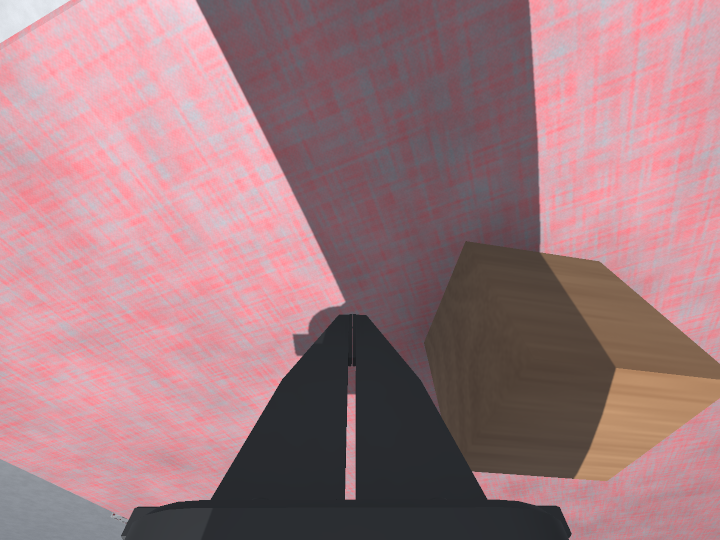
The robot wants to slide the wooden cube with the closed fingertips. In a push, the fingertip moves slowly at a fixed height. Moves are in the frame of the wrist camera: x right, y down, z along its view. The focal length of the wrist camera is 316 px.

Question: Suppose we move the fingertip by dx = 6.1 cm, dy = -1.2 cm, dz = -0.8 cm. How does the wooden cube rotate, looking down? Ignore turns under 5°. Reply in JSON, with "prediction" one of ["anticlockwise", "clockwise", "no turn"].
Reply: {"prediction": "clockwise"}
